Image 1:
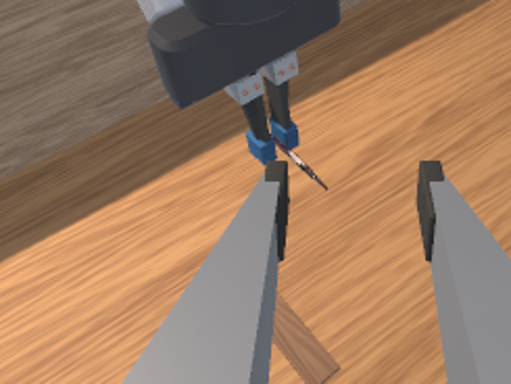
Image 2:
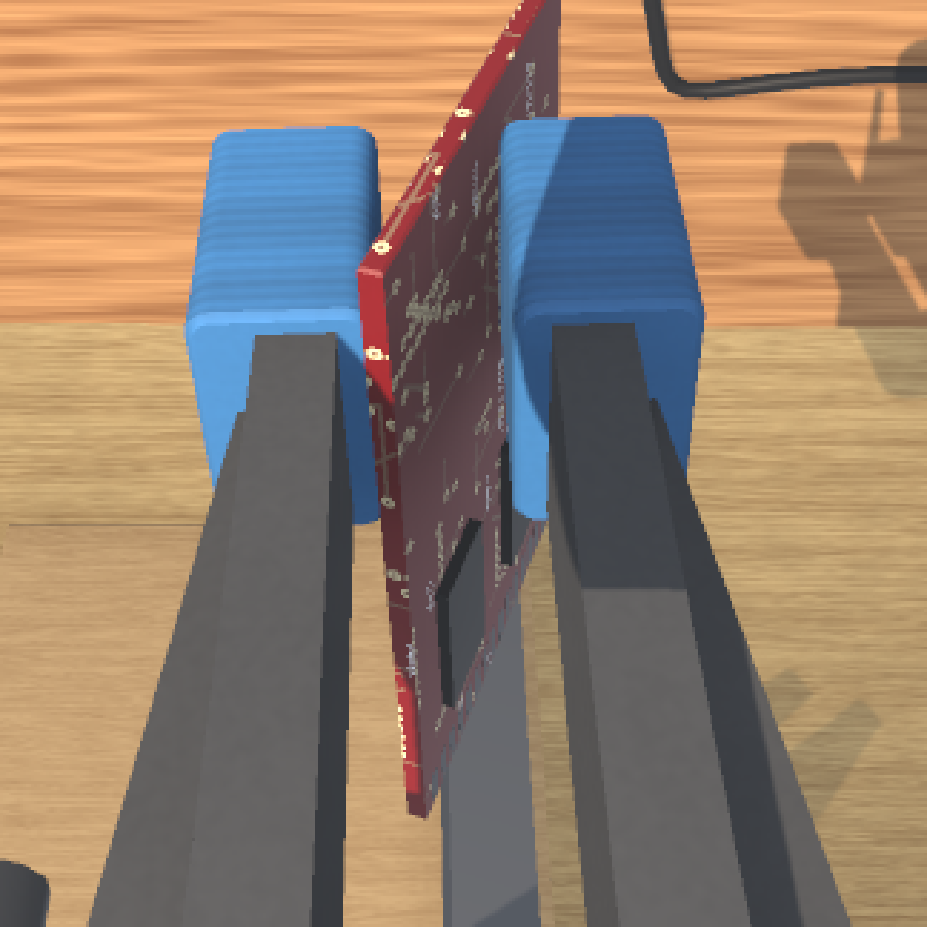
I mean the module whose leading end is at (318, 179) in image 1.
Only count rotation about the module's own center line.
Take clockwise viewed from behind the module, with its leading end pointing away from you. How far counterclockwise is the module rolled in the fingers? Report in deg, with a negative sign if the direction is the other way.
-22

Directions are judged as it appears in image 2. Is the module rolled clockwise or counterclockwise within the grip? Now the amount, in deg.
22° clockwise

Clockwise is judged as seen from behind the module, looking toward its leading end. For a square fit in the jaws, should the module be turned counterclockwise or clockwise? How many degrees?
22° counterclockwise

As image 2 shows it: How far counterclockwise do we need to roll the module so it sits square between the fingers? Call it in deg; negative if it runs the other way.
+22
